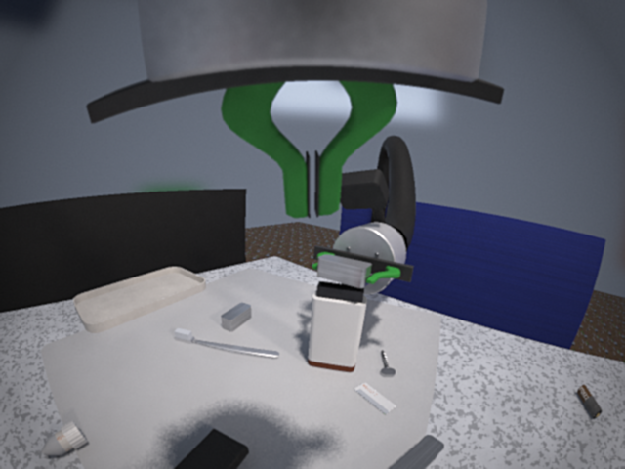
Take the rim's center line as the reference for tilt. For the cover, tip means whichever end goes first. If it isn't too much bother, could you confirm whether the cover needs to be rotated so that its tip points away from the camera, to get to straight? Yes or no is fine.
Yes
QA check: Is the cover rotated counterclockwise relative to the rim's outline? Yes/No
No
